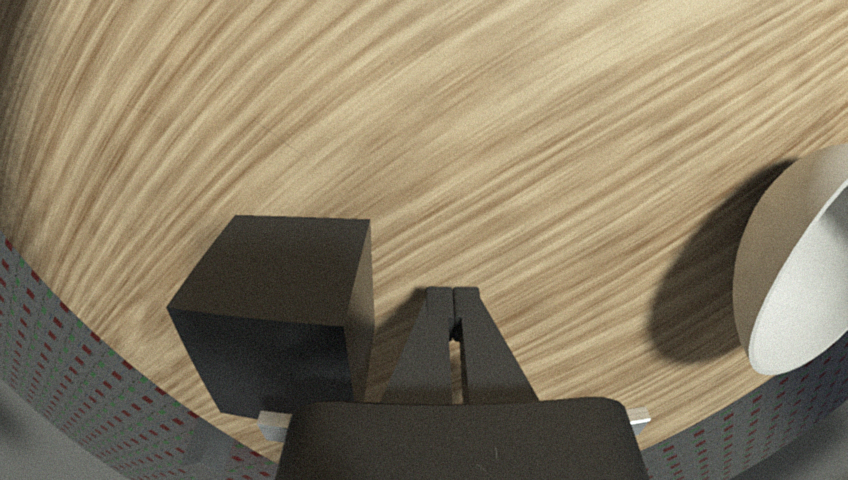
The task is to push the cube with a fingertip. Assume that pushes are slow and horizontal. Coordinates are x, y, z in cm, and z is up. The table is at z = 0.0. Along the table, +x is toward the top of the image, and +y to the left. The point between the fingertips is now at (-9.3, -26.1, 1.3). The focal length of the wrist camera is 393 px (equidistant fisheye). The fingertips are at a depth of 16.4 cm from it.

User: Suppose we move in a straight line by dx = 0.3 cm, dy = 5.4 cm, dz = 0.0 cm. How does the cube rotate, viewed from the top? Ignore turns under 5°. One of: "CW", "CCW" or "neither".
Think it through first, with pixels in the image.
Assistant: The push goes from (451, 299) to (323, 292).
In the image, it goes mostly left.
The center of mass is at (289, 320). Projected to the push's height, it's at (300, 292).
The push's line passes through the center of mass.
Pushing left, through the center of mass, slides it with almost no turn.
Answer: neither
